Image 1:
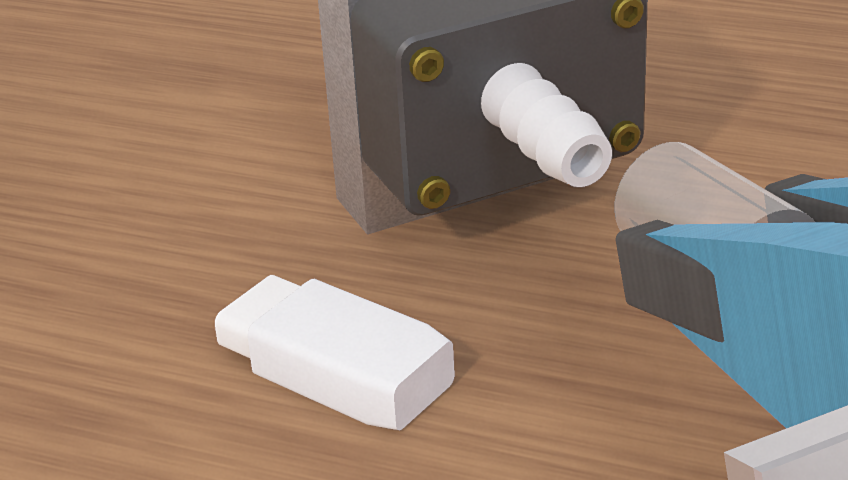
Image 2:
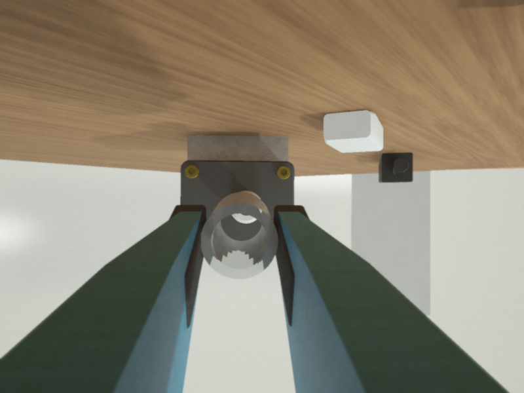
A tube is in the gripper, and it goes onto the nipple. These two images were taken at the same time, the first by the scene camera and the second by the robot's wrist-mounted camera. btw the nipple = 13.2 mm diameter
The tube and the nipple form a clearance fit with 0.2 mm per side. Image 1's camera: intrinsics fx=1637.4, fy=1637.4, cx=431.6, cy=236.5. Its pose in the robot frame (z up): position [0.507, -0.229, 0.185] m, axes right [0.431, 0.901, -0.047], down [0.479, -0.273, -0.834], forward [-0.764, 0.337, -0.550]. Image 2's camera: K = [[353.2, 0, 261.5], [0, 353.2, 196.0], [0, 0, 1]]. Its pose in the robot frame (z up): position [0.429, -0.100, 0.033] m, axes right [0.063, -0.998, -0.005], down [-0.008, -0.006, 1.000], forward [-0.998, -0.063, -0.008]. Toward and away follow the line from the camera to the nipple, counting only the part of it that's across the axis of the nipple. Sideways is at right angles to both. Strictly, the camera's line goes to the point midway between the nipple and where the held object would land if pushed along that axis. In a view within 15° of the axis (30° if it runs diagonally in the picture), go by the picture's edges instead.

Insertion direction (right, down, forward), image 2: [-0.06, 0.01, 1.00]
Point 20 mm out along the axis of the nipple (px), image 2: (247, 208)
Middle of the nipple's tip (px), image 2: (246, 207)
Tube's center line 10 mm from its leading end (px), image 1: (696, 217)
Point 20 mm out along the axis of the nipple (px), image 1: (647, 214)
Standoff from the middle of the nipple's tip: 21.1 mm
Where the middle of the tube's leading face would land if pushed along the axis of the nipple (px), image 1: (596, 139)
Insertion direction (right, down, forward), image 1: [-0.43, -0.48, 0.76]
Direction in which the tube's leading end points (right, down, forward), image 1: [-0.44, -0.38, 0.81]

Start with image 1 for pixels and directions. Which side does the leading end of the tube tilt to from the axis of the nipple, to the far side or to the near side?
Far side

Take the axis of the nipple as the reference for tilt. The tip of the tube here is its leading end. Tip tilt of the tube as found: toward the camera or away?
As found, the tip is tilted 4° away from the camera.
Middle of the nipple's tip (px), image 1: (586, 161)
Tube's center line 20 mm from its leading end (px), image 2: (240, 232)

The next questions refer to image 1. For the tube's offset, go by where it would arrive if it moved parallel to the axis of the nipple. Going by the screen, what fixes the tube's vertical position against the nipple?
Bring it lower

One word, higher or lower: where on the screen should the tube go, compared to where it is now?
lower

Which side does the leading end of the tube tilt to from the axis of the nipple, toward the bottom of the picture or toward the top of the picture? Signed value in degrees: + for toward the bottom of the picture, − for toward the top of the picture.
5

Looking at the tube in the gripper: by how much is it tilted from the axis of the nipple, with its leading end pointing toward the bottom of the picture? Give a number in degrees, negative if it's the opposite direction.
5
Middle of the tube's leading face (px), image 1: (661, 194)
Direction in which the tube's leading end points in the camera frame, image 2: [-0.04, -0.10, 0.99]
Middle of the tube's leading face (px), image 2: (241, 220)
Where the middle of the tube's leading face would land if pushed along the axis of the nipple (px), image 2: (241, 217)

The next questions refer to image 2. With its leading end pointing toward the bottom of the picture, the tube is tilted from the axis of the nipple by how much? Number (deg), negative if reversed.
-6

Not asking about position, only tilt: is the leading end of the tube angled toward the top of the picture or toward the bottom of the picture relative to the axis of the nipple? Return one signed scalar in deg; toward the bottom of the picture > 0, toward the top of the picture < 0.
-6

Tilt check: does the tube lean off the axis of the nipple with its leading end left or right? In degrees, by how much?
1 degree right
